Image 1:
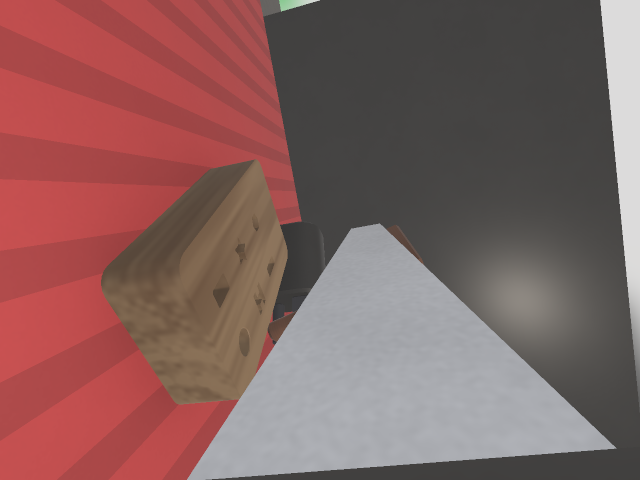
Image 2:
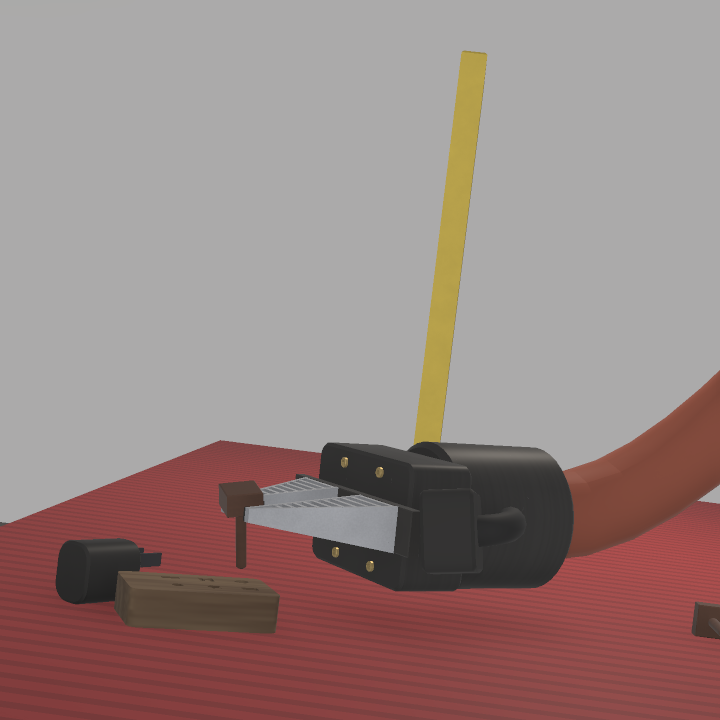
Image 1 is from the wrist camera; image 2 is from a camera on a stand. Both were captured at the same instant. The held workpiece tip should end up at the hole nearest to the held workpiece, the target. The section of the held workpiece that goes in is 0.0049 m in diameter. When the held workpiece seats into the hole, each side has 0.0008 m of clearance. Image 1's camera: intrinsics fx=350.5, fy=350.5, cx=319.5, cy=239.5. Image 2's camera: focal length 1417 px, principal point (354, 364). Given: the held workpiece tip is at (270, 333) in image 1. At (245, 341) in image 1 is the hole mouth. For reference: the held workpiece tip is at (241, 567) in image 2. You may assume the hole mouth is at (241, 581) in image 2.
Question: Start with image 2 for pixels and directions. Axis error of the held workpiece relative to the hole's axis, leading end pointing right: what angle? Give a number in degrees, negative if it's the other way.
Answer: +6
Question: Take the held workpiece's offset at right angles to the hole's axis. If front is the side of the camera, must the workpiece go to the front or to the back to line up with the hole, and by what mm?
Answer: To the back, 0.9 mm.
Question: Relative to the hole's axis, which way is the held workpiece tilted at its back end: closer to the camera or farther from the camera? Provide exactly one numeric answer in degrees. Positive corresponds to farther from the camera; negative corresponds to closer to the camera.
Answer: -14
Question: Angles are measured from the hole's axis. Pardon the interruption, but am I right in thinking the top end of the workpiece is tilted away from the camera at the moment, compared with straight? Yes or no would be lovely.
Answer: No
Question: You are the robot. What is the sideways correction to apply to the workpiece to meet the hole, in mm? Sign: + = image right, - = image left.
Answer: +0.8 mm
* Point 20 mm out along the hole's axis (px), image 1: (324, 332)
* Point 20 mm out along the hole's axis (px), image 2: (246, 538)
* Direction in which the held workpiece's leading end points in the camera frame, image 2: [-0.02, 0.96, 0.27]
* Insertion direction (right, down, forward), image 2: [-0.12, 0.99, 0.02]
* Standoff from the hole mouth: 6.7 mm
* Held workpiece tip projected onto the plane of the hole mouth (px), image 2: (239, 581)
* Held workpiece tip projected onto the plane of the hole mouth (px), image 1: (245, 336)
